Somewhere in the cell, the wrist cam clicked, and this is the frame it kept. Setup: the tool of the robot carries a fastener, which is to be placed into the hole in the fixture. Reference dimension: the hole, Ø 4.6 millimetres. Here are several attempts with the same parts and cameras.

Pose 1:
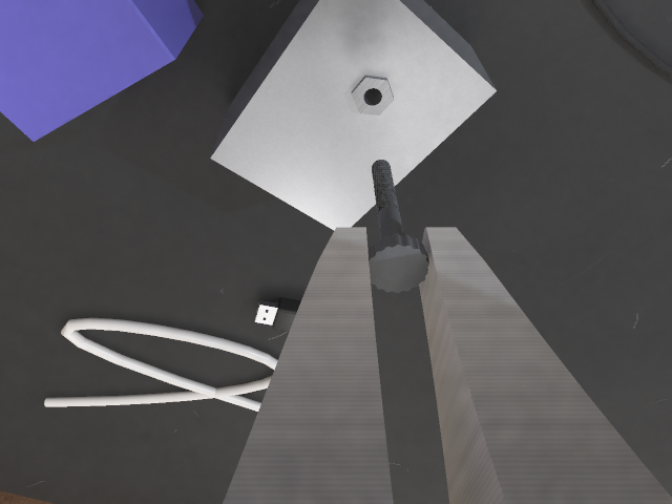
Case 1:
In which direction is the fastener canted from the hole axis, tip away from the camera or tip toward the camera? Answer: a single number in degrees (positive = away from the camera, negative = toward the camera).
+6

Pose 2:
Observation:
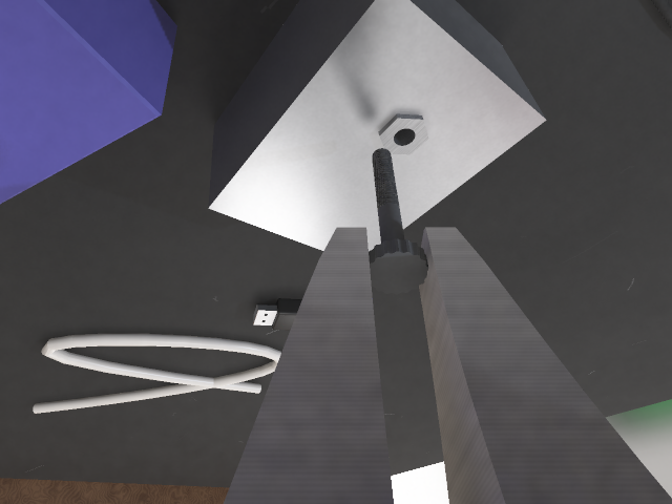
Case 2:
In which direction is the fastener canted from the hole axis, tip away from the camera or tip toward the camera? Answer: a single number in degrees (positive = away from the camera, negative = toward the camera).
+11
